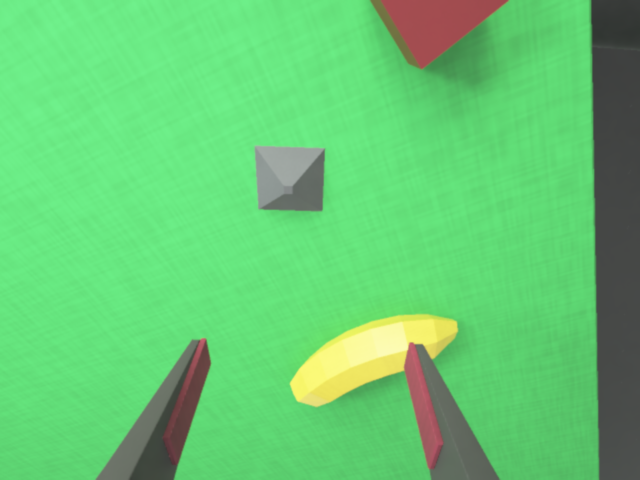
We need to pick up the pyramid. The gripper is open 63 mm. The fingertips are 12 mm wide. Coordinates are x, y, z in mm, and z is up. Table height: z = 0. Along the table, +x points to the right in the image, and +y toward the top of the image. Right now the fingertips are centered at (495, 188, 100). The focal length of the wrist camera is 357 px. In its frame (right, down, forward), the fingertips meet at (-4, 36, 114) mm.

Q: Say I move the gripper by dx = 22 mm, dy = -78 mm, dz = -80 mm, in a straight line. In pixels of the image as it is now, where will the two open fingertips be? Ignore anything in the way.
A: (299, 338) and (400, 340)

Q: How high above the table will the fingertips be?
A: 20 mm

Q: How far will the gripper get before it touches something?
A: About 102 mm

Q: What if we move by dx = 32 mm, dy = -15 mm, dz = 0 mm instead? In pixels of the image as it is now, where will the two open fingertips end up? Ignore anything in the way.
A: (309, 381) and (493, 384)

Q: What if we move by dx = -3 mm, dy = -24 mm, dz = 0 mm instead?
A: (212, 398) and (389, 401)

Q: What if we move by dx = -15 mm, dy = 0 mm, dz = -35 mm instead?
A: (197, 282) and (352, 285)

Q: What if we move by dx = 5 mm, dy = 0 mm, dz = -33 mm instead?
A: (245, 285) and (402, 288)

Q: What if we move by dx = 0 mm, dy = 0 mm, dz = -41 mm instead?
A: (235, 274) and (386, 277)

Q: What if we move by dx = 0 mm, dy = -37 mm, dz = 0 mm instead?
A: (225, 419) and (393, 422)

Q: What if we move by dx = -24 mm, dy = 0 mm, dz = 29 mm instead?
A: (81, 440) and (332, 445)

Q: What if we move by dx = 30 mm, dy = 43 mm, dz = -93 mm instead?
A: (308, 138) and (439, 141)
